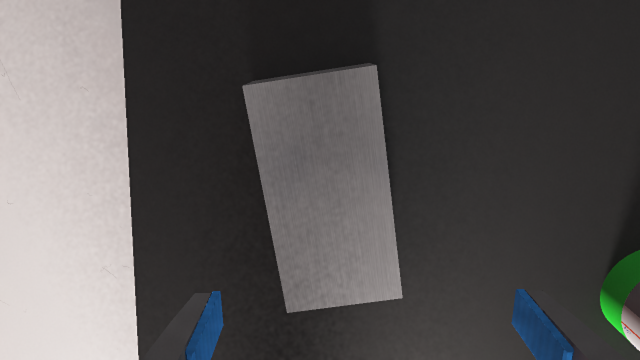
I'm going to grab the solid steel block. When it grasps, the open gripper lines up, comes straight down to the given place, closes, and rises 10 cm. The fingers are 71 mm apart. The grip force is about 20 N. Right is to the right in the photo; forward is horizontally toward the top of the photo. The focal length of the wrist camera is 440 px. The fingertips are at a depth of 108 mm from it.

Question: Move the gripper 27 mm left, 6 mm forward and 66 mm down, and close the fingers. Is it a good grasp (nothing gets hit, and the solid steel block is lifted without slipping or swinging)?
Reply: No

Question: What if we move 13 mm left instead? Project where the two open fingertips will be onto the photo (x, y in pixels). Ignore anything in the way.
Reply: [170, 307] and [460, 305]

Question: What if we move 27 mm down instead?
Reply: [241, 258] and [476, 256]
